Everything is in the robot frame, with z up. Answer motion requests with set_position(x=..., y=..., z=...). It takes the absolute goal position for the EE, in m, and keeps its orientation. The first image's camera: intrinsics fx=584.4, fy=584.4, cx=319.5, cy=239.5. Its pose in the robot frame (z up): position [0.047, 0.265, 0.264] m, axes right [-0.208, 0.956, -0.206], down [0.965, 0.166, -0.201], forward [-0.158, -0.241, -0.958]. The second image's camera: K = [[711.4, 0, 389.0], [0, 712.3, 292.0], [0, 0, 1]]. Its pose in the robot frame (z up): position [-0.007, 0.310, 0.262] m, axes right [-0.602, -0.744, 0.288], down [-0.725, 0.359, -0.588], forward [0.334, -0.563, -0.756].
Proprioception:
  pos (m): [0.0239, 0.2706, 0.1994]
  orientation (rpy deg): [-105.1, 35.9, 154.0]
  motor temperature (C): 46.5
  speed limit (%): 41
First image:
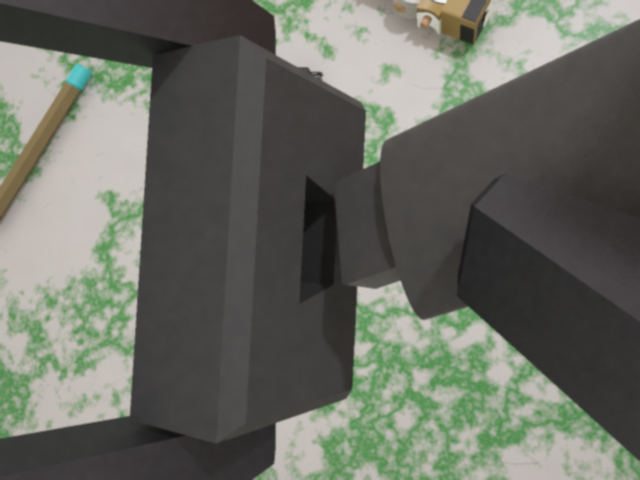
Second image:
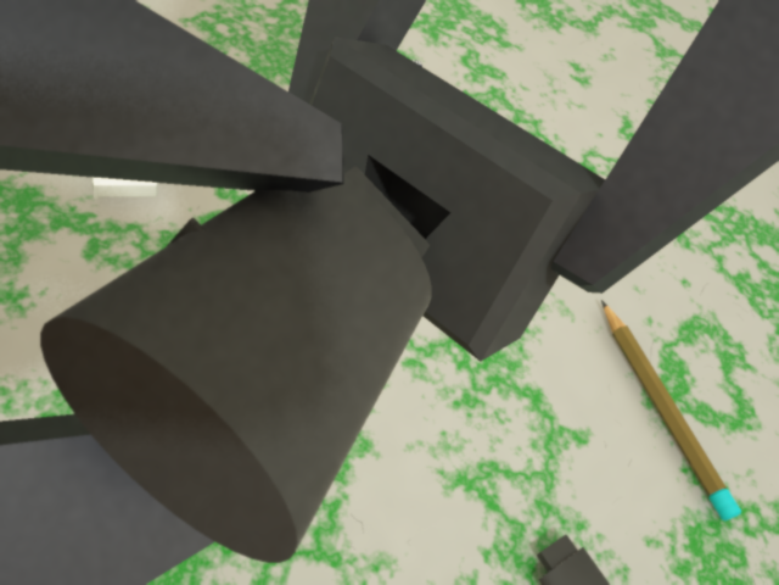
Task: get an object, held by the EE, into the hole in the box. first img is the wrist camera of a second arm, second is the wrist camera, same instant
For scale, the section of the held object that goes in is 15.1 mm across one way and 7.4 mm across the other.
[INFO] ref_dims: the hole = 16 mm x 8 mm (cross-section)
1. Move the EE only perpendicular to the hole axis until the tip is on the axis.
set_position(x=0.0242, y=0.2700, z=0.2013)

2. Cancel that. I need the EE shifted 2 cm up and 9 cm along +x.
set_position(x=0.1139, y=0.2706, z=0.2194)
